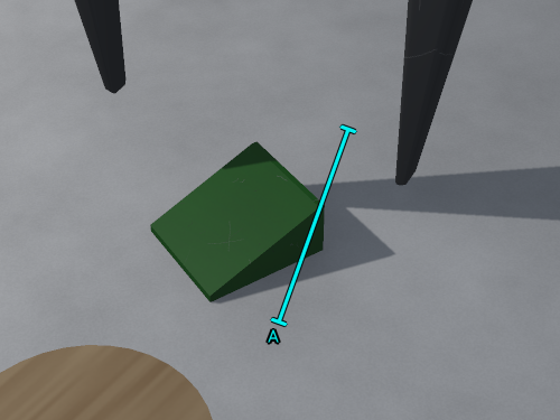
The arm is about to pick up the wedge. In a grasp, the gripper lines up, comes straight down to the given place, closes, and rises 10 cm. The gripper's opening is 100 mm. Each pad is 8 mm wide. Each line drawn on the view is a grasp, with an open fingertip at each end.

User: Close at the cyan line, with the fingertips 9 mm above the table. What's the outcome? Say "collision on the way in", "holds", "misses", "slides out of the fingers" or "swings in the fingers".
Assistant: slides out of the fingers
